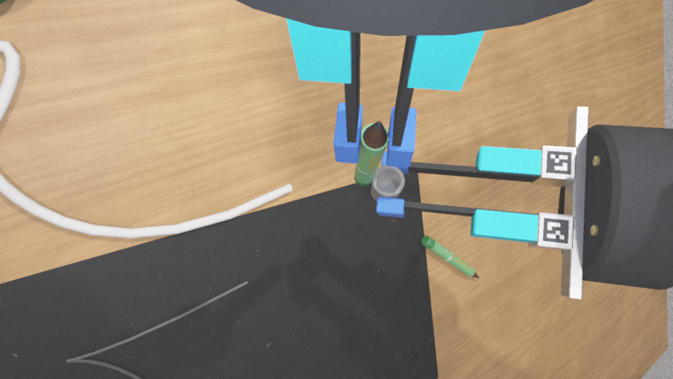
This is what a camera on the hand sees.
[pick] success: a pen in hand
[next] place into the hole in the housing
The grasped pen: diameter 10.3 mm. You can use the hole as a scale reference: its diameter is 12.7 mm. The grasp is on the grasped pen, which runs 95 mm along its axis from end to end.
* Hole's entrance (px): [388, 180]
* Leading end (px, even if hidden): [363, 177]
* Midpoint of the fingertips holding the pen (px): [373, 144]
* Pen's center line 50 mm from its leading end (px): [369, 155]
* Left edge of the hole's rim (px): [377, 180]
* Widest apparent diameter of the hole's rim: 23 px
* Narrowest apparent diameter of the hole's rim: 22 px
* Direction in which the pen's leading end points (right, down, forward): [0.00, 0.16, 0.99]
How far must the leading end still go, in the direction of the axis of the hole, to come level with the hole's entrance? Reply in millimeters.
Hard to tell when looking along the axis: roughly 0 to 18 mm. A look from the side would help.
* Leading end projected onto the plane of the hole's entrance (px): [363, 178]
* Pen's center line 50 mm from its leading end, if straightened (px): [363, 154]
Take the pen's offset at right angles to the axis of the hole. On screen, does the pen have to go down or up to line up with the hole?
Down
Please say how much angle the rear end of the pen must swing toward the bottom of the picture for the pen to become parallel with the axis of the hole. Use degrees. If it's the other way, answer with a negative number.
0
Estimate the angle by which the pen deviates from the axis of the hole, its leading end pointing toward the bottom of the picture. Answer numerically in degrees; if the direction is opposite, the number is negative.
0
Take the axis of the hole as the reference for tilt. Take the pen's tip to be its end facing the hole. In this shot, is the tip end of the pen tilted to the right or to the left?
It's tilted to the left.
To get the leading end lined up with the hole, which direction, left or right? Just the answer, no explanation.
Right
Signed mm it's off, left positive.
13.7 mm
